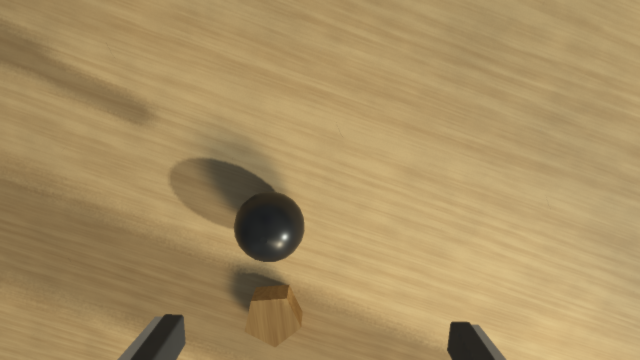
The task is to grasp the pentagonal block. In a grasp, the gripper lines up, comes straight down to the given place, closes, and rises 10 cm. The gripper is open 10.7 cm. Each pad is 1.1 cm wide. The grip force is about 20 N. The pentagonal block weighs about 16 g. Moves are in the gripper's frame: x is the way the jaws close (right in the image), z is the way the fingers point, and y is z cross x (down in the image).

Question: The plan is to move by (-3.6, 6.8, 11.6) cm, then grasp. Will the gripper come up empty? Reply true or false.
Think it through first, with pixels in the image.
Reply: Open fingertips: (205, 305) and (338, 308)
Their height above the table: 1.0 cm
Way in: clear.
The fingers overlap it by 1.0 cm from their tips.
Width at the pads: 3.9 cm
Once gripped, the pads press on it about 20° from head-on.
Weight: about 16 g
Center of mass: (273, 313), 0.6 cm horizontally from the middle of where it's gripped
The pads can hold that.
Answer: false

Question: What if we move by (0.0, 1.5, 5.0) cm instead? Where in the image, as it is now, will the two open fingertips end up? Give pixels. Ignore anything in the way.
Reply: (223, 292) and (411, 297)

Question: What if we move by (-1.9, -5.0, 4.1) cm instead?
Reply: (175, 184) and (389, 189)

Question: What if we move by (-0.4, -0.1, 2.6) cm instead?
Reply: (199, 291) and (419, 297)

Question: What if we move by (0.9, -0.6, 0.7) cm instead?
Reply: (211, 307) and (464, 314)

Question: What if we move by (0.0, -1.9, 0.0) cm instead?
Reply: (181, 286) and (453, 293)
